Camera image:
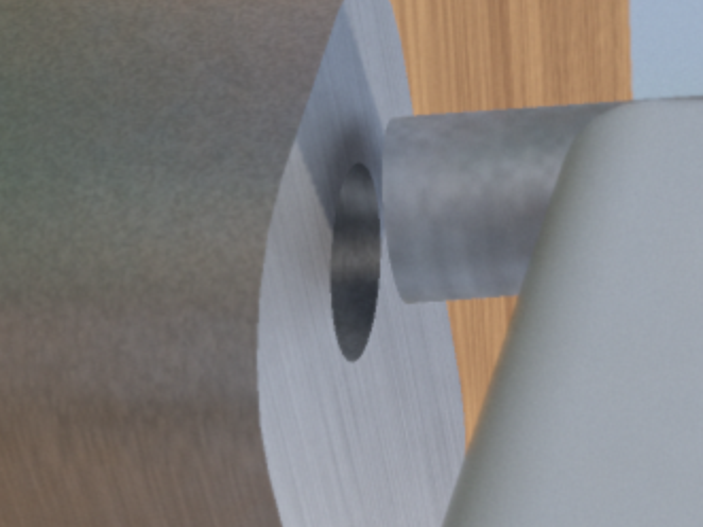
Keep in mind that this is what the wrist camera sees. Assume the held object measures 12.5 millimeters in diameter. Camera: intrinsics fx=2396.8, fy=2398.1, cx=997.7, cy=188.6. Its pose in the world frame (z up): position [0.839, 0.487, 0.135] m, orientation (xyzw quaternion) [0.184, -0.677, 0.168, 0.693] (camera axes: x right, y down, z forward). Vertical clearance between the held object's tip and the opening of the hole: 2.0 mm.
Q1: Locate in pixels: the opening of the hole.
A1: (356, 262)

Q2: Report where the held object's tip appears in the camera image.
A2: (401, 210)

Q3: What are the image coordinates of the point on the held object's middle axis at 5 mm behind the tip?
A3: (477, 205)

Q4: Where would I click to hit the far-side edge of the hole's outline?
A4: (380, 261)

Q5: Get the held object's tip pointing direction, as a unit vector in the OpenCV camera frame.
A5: [-1.00, 0.07, -0.07]

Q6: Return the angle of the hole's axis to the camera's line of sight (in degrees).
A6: 76.0

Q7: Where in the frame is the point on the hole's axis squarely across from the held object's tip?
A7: (387, 263)

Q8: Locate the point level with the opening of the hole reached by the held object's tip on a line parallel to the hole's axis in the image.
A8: (370, 209)

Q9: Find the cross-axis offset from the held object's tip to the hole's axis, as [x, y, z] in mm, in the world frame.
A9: [1.3, 4.6, 0.0]

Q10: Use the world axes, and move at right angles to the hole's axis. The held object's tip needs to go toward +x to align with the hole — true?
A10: yes

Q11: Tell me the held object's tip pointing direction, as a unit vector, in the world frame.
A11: [-0.01, 0.11, -0.99]

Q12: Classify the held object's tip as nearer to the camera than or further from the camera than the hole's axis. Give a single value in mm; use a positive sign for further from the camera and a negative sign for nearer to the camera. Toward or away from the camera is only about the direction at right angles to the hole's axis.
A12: +3.3

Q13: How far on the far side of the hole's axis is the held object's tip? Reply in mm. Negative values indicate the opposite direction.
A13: +3.3

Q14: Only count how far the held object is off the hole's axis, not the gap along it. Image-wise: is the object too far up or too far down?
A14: Too far up

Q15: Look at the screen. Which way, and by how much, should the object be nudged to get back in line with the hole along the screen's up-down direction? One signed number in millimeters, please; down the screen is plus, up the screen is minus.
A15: +3.5 mm

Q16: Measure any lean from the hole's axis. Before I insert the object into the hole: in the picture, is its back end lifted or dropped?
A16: Lifted

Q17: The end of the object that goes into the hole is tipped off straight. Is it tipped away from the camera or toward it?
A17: toward

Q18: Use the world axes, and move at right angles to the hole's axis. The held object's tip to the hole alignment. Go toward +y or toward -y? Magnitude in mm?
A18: 4.6 mm +y
